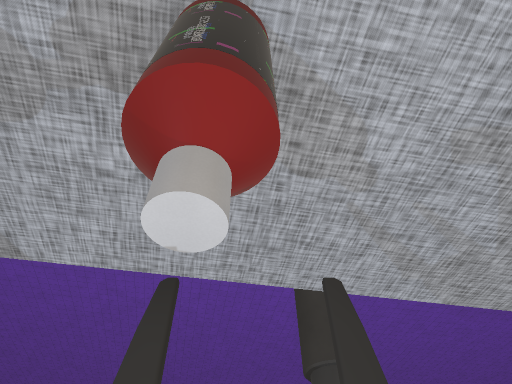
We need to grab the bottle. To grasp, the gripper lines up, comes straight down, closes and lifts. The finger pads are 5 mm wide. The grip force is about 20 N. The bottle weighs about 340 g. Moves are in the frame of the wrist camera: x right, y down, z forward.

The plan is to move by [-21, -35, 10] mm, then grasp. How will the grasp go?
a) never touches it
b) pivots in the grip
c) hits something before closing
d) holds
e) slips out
d

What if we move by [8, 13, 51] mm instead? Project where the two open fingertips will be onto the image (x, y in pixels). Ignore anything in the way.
[217, 279] and [319, 279]

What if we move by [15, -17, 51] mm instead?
[230, 221] and [331, 221]

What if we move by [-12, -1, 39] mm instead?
[172, 256] and [280, 256]

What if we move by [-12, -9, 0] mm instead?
[144, 256] and [287, 256]
